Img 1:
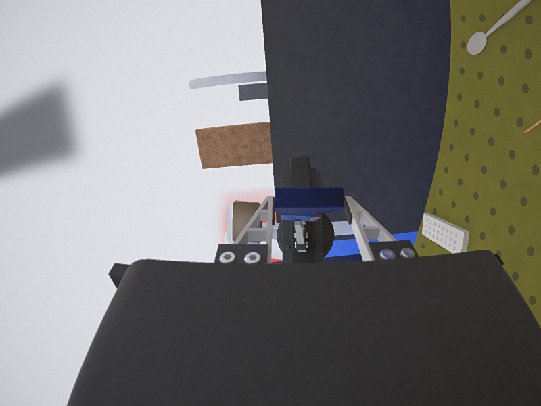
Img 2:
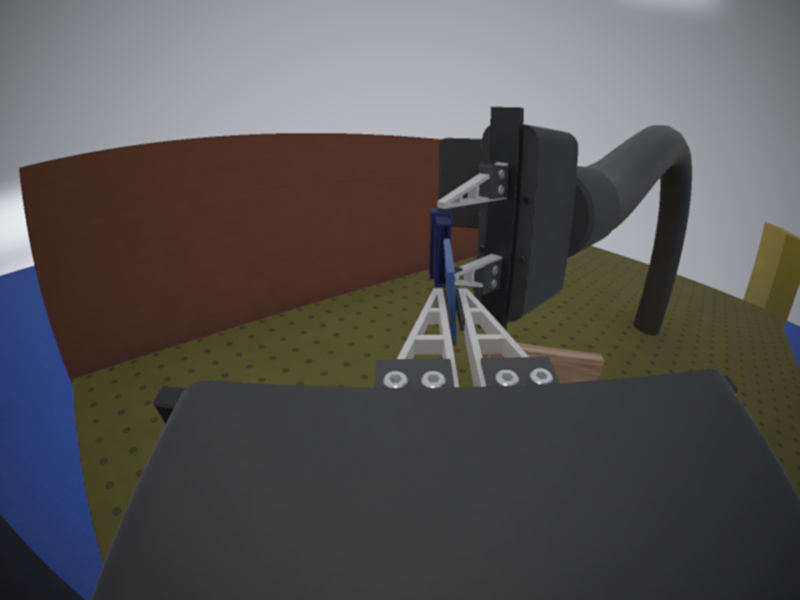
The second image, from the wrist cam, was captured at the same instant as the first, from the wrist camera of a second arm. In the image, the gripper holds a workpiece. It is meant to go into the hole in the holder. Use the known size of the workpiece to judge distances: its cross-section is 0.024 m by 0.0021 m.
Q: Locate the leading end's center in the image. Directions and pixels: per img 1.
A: [300, 214]
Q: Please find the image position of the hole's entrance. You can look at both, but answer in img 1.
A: [304, 207]
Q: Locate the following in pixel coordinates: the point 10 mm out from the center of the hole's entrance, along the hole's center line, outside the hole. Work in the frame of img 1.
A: [302, 211]
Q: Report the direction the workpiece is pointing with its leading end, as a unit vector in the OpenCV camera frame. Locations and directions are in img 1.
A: [-0.07, -0.15, -0.99]
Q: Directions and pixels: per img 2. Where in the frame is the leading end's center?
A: [448, 270]
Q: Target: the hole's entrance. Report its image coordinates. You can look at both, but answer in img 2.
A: [443, 256]
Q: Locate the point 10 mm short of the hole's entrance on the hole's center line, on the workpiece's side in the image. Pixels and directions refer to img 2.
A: [445, 264]
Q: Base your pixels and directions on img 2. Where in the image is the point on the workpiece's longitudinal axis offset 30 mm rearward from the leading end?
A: [451, 307]
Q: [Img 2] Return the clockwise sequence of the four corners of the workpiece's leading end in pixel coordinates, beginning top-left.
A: [443, 239], [449, 238], [452, 300], [446, 300]
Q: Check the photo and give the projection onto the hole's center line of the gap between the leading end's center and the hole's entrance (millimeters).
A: 17.9 mm
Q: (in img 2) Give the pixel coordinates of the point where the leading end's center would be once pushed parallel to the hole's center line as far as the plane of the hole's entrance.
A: [444, 255]
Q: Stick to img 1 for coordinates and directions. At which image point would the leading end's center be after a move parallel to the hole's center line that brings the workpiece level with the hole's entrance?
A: [303, 208]
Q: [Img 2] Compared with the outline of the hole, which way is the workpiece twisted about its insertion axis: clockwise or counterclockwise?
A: It's twisted counterclockwise.
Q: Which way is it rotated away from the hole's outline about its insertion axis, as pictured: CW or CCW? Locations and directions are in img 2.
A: CCW
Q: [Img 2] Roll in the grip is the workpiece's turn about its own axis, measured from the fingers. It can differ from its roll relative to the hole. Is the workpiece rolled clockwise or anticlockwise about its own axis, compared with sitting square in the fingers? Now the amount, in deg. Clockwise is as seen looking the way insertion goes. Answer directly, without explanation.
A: Anticlockwise, 5°
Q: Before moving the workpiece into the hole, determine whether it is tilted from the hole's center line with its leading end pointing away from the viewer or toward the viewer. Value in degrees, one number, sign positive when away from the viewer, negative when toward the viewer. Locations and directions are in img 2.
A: 0
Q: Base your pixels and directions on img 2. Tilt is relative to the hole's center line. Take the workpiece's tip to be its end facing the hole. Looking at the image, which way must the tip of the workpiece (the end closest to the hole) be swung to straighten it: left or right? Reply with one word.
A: left
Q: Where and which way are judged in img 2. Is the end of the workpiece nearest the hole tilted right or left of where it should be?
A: right
